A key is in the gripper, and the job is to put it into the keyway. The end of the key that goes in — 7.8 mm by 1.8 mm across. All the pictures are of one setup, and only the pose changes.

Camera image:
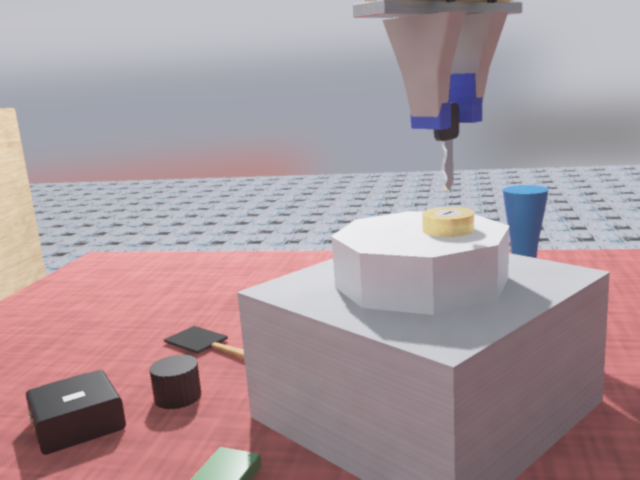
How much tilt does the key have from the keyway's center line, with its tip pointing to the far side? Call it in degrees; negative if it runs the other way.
0.0
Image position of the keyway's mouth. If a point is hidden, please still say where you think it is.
(448, 213)
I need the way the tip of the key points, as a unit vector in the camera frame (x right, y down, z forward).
[0.07, 0.96, 0.27]
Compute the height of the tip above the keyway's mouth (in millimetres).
12.8 mm

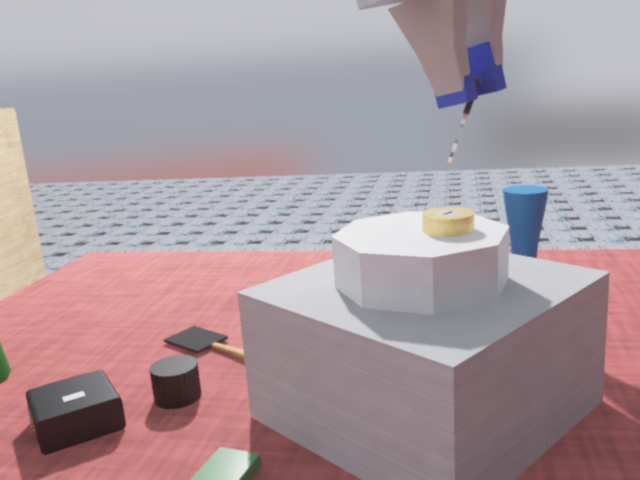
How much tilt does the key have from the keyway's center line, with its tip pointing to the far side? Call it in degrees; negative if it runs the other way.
1.1
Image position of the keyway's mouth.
(448, 213)
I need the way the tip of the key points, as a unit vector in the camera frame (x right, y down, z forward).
[-0.26, 0.91, 0.33]
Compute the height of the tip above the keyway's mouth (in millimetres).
27.1 mm

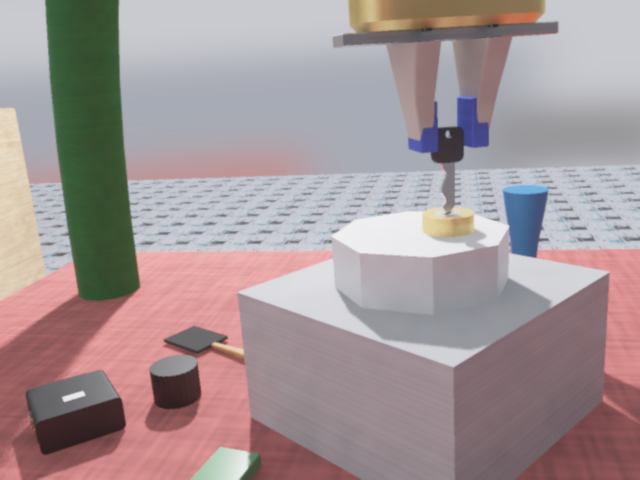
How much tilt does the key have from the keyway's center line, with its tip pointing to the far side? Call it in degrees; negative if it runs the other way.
-3.9
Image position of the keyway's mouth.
(448, 213)
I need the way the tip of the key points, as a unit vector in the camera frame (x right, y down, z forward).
[0.04, 0.98, 0.20]
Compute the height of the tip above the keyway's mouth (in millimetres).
1.0 mm

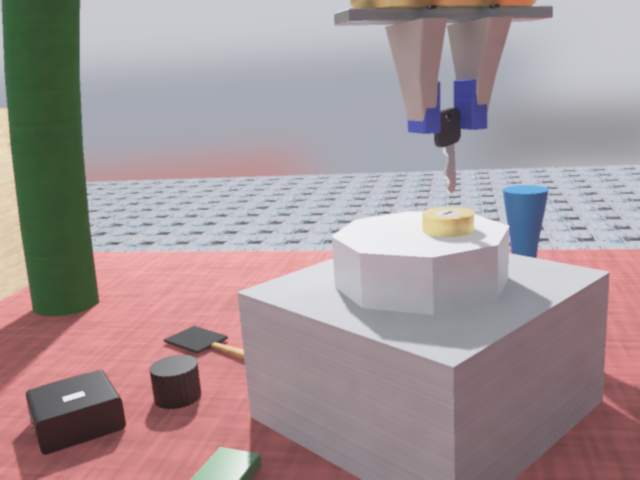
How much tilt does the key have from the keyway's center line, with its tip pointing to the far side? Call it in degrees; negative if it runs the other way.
6.0
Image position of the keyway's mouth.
(448, 213)
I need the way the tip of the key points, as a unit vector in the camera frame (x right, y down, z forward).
[0.12, 0.93, 0.36]
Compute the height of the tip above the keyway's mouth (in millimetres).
10.1 mm
